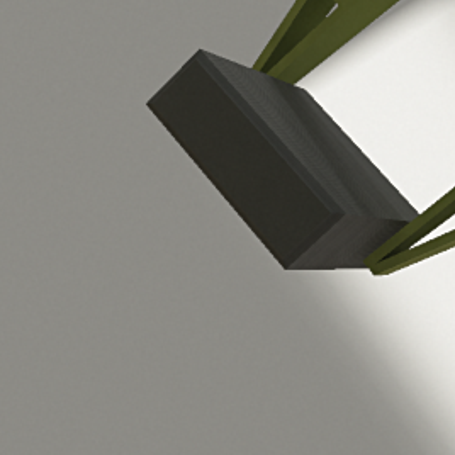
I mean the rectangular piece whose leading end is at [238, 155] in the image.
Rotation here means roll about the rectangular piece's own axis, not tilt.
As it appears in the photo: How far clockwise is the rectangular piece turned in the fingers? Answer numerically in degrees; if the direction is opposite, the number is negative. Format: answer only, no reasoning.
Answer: -4
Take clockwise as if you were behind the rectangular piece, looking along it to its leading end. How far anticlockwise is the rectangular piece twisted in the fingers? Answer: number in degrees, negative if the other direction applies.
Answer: -4
